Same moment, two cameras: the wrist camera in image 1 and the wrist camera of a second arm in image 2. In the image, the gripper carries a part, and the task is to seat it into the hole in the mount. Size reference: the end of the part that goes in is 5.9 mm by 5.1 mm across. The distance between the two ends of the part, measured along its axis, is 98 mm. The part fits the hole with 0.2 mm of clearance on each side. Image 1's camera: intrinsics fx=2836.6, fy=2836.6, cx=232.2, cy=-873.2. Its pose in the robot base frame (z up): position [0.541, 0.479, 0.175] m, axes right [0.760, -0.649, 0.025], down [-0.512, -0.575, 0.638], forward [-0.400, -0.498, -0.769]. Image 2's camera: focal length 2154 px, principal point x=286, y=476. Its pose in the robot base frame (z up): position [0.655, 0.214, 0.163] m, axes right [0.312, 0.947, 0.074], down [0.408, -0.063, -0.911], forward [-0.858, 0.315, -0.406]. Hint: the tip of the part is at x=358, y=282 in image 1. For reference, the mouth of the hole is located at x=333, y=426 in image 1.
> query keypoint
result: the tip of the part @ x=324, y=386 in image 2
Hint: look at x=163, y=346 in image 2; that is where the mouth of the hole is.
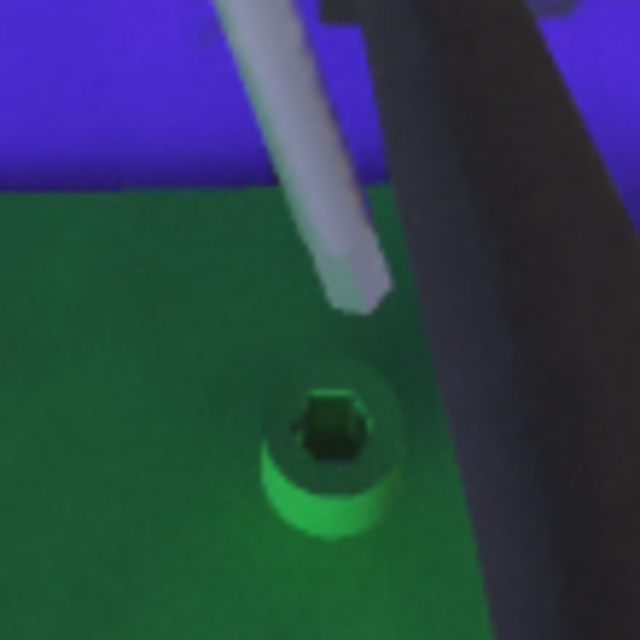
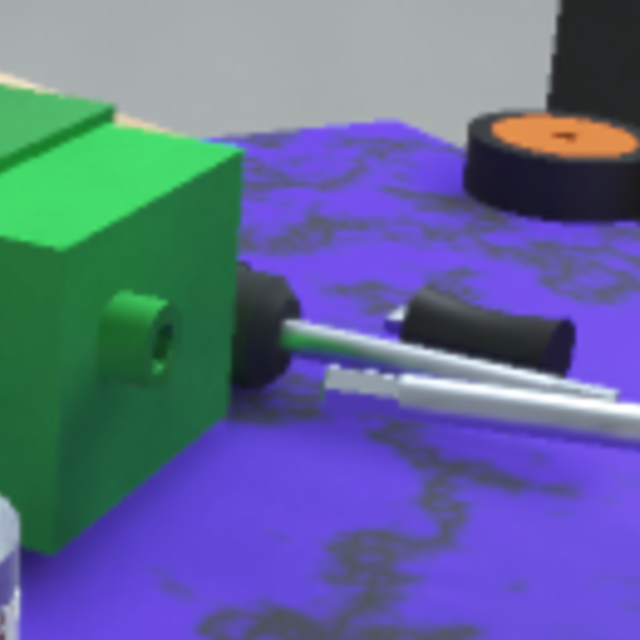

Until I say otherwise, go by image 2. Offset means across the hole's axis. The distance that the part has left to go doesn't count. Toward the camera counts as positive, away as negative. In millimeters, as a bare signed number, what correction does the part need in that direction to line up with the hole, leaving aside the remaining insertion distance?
-1.3
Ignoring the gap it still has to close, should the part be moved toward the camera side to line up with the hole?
No
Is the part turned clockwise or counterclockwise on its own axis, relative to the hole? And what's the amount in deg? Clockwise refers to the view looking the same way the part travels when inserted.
Clockwise, 18 deg
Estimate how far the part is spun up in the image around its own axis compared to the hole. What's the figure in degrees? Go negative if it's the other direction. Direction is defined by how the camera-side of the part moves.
18
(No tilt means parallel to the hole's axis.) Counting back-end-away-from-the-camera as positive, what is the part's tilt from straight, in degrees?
11 degrees
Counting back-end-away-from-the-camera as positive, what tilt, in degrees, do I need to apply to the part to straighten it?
-11 degrees
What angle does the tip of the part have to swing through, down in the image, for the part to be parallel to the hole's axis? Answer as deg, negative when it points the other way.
-5
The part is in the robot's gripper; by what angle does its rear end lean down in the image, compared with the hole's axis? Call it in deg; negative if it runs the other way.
-5
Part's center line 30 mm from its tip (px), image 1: x=285, y=80
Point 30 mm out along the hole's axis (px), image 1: x=341, y=242
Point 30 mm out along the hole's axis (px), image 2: x=372, y=392
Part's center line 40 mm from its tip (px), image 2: x=633, y=428
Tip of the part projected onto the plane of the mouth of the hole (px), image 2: x=158, y=350
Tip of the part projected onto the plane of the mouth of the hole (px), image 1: x=350, y=426
